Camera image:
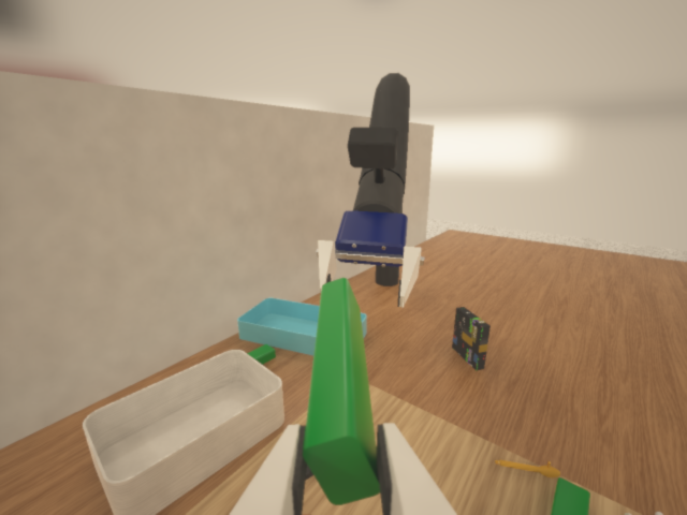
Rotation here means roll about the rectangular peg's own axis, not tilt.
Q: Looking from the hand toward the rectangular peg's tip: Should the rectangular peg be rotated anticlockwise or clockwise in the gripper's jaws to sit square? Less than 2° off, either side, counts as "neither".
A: clockwise
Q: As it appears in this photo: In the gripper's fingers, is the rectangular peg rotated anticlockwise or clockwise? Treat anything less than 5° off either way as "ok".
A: anticlockwise
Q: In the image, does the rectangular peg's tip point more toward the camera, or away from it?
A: away
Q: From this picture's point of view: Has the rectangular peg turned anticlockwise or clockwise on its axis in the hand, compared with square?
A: anticlockwise
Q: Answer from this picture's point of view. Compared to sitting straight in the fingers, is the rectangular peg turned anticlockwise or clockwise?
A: anticlockwise
